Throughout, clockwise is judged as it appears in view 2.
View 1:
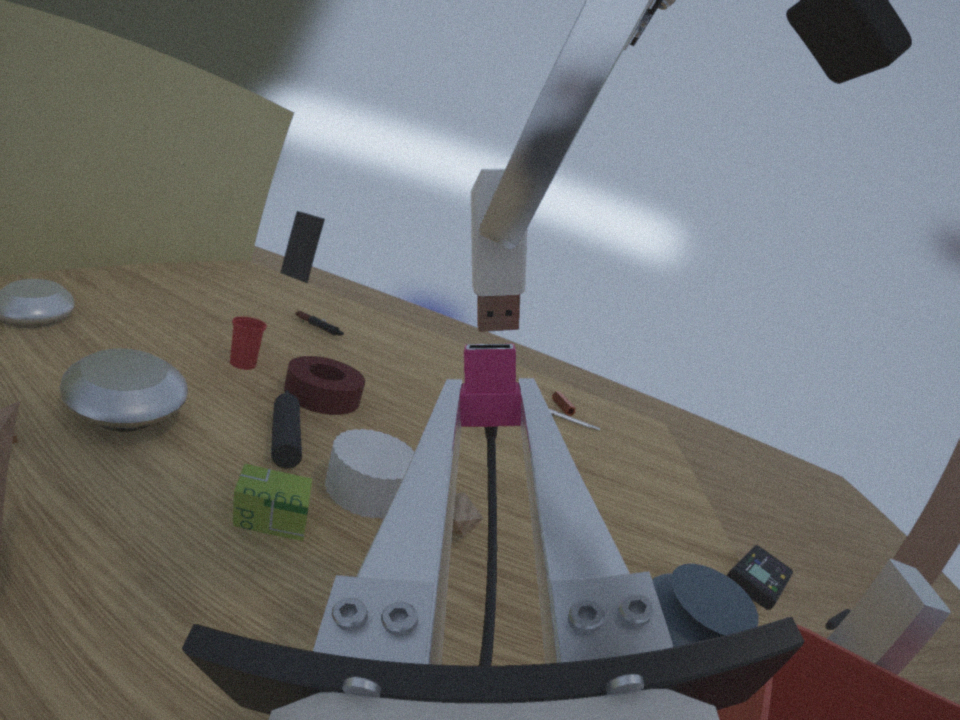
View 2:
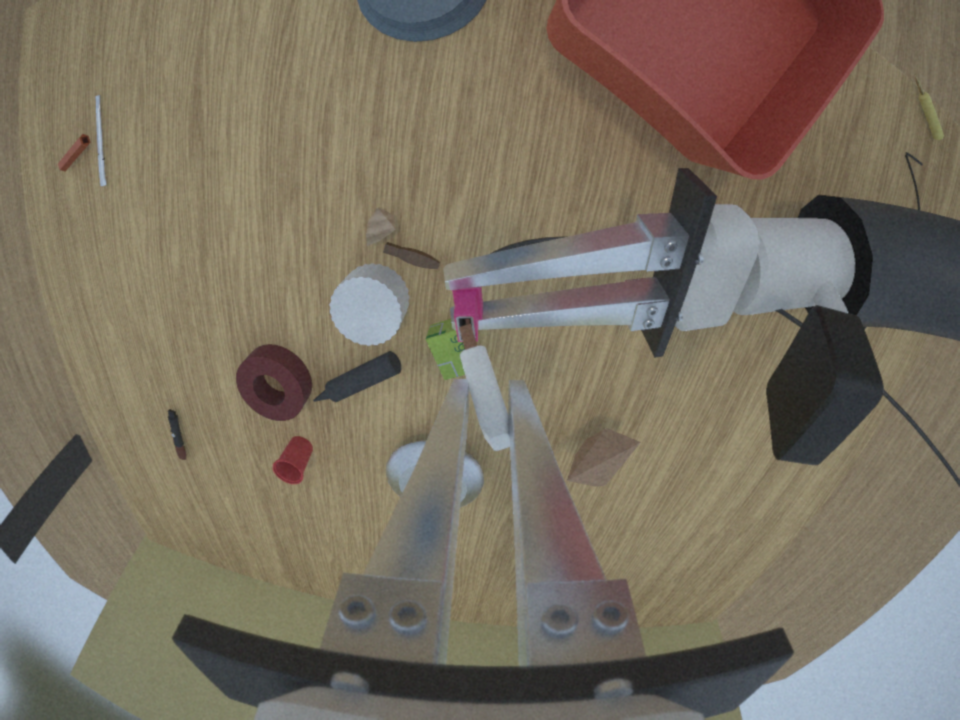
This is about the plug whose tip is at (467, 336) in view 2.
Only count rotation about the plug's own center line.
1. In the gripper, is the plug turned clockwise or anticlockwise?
Anticlockwise
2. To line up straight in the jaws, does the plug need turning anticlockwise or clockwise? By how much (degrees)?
Clockwise, 10.7°
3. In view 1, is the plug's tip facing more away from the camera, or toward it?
Away
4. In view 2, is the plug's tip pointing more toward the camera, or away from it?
Away
